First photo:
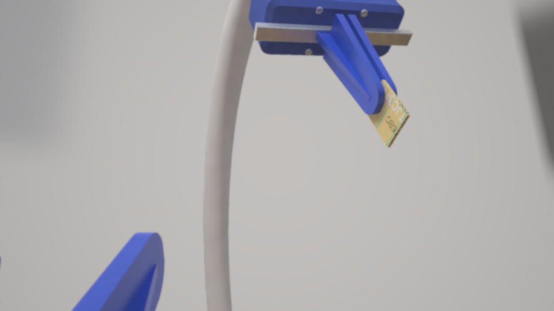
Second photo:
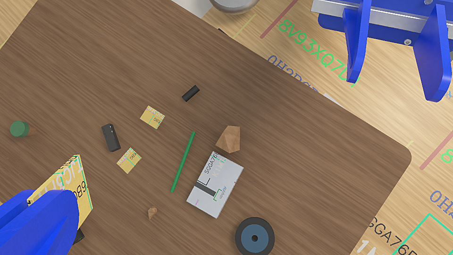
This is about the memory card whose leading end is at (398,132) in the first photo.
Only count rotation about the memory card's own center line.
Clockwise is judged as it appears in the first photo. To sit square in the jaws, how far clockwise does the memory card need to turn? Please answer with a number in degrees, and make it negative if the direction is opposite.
-5
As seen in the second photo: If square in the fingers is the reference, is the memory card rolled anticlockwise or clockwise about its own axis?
anticlockwise
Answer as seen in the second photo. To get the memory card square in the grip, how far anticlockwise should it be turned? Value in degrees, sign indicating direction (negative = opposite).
-5
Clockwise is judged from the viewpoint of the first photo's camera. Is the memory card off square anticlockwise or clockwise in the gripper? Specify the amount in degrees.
clockwise, 5°
